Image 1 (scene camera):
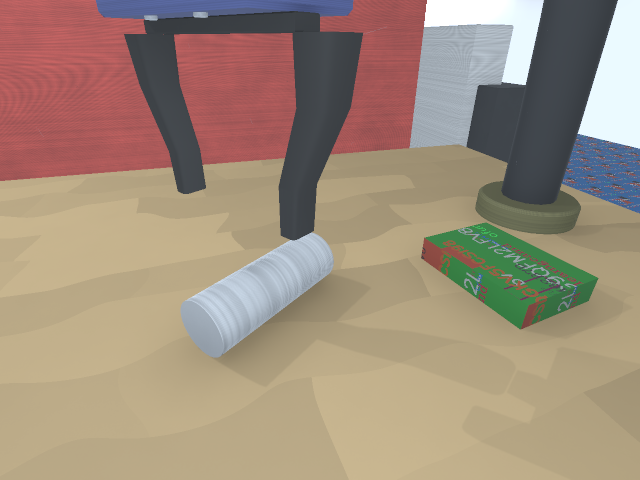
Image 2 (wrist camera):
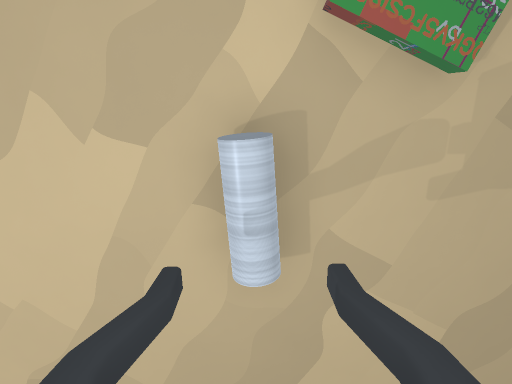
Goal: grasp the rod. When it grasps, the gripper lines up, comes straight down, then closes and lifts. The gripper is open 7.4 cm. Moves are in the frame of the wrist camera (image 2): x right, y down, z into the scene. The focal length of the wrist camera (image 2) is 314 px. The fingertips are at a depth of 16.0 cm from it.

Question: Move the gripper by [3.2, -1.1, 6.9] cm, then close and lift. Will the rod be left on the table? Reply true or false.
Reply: true

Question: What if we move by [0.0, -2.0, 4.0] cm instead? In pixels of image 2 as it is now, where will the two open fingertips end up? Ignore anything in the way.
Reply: [196, 230] and [313, 227]

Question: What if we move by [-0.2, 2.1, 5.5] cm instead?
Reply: [198, 287] and [306, 285]
